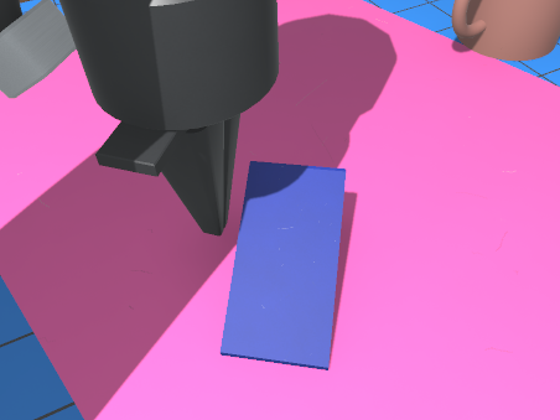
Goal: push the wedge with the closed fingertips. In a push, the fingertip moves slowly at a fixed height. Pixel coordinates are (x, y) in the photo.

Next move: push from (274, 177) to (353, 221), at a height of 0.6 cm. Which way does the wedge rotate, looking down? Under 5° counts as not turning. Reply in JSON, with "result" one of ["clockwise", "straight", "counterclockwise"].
{"result": "clockwise"}
